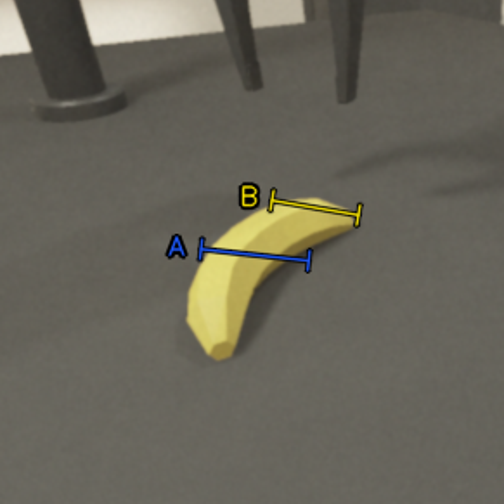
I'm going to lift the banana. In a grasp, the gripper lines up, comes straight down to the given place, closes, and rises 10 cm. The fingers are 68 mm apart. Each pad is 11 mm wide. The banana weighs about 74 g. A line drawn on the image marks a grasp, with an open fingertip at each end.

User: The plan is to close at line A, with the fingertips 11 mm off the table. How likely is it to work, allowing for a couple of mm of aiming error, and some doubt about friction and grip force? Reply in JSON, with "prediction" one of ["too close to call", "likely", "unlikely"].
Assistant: {"prediction": "likely"}
